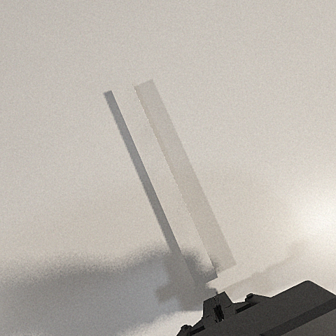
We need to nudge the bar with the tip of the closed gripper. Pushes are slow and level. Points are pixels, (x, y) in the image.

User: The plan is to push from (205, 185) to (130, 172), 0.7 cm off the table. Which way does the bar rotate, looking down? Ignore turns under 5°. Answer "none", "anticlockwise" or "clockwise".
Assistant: none

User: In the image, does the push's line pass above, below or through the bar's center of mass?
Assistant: Through it

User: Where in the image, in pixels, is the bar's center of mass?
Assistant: (162, 179)

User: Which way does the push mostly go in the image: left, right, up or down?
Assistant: left
